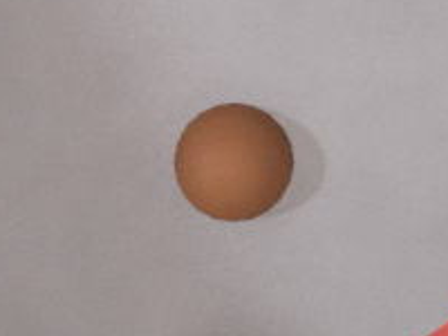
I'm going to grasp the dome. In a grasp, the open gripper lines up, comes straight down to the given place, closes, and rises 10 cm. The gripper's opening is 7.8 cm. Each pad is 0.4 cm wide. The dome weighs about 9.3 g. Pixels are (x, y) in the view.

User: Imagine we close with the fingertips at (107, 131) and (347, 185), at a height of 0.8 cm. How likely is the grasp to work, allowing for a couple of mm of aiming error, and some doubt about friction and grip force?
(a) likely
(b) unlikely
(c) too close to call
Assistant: c
